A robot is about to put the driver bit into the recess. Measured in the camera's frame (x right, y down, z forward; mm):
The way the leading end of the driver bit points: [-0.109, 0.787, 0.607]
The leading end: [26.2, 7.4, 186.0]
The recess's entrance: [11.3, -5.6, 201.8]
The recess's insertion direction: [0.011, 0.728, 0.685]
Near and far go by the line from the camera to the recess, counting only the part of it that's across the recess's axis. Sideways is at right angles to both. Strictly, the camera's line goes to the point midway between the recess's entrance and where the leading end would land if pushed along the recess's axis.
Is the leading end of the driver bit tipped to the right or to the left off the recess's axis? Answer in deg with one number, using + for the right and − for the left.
-6

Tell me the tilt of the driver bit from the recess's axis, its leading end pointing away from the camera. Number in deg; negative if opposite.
-6

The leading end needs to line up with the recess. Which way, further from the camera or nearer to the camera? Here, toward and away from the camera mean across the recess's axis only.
Further

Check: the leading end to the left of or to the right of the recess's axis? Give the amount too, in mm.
17.3 mm right
